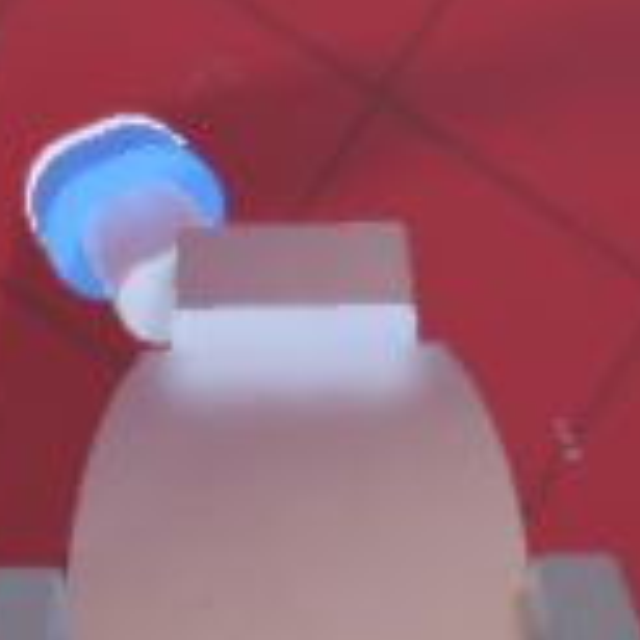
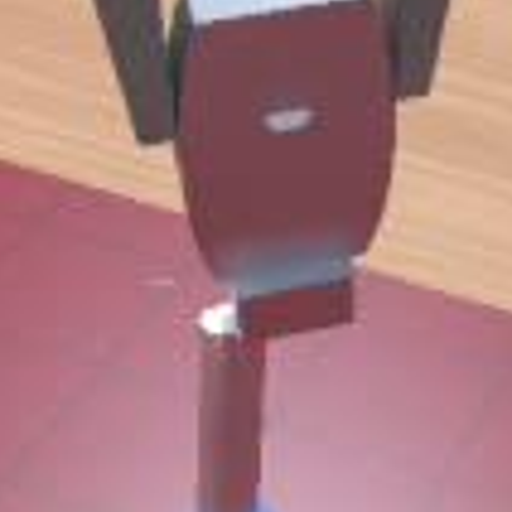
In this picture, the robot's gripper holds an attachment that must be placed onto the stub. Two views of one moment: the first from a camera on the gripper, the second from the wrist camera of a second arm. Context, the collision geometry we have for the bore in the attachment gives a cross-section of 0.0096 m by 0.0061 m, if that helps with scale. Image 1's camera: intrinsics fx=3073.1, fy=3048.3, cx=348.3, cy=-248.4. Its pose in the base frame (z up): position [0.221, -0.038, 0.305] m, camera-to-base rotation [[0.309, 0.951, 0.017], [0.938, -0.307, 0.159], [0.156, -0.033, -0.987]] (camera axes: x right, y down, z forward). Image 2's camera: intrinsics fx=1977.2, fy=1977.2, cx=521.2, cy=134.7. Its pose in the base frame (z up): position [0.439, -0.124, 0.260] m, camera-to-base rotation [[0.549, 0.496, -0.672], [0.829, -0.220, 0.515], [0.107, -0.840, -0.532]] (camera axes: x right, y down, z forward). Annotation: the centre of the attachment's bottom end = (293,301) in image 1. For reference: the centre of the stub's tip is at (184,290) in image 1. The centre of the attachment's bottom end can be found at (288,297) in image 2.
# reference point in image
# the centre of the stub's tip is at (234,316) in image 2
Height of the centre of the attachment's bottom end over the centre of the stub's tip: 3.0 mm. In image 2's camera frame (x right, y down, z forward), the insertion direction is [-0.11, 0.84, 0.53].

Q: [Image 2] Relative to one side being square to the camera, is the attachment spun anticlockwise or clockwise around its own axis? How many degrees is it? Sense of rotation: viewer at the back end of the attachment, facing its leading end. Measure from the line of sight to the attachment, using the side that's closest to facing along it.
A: 10° anticlockwise
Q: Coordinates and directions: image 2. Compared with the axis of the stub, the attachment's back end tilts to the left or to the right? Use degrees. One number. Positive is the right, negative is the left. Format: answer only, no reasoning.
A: -3
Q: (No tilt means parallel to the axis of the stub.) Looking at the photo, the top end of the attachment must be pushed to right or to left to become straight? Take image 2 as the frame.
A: right
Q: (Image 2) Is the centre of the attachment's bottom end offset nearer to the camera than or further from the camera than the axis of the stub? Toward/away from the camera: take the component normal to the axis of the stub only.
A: Further
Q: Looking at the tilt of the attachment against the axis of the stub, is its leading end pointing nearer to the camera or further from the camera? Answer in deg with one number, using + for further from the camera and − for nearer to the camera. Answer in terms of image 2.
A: 21
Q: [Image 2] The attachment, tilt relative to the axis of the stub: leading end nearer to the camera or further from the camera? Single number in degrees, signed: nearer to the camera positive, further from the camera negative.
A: -21
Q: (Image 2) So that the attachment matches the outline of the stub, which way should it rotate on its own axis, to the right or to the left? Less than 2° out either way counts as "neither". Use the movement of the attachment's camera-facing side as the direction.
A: Right
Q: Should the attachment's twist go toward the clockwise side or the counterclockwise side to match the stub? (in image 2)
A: counterclockwise
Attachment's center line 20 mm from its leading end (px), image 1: (296,458)
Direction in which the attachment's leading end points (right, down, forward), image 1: [-0.03, -0.31, 0.95]
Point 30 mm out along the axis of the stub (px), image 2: (241,124)
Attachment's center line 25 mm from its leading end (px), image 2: (284,188)
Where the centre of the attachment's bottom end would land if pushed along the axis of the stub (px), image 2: (287,314)
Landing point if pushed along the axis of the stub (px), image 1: (287,295)
